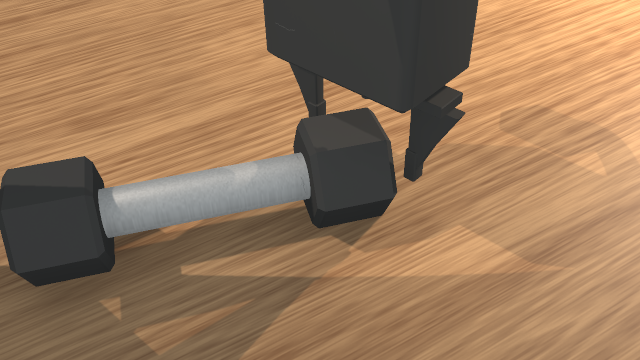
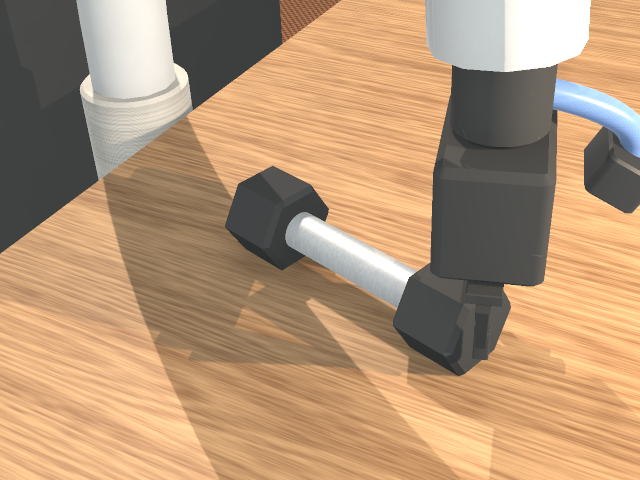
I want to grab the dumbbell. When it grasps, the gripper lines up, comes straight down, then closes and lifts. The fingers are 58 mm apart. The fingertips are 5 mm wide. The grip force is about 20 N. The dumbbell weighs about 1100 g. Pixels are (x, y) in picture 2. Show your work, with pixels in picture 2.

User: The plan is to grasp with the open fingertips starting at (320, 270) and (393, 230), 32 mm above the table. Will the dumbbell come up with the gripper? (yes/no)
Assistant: Way in: clear.
The fingers overlap it by 5 mm from their tips.
They meet a corner or a slope.
That's too steep for friction to hold.
Answer: no
